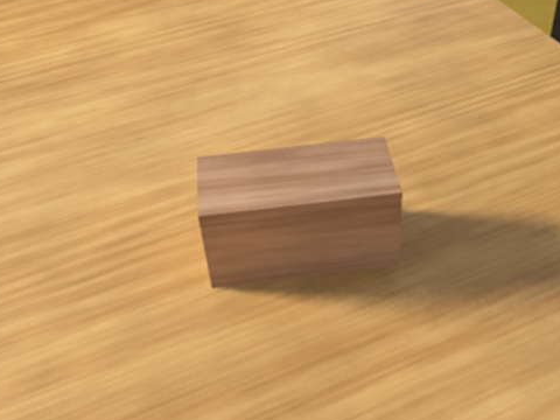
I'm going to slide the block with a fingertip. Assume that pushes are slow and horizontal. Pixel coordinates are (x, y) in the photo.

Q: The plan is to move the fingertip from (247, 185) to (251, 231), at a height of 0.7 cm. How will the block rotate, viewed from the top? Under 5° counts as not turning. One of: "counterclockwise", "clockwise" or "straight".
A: counterclockwise
